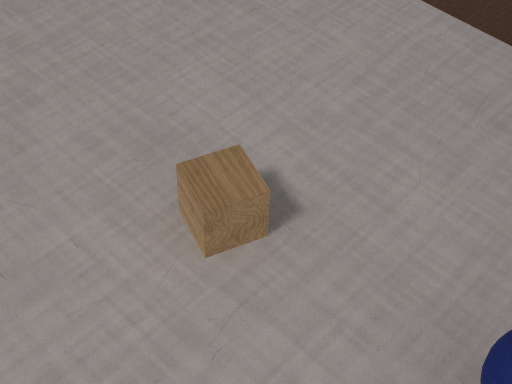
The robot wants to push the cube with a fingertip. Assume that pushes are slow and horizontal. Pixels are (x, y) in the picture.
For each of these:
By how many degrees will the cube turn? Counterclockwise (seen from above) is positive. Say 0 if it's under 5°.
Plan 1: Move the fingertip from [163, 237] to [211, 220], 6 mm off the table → 0
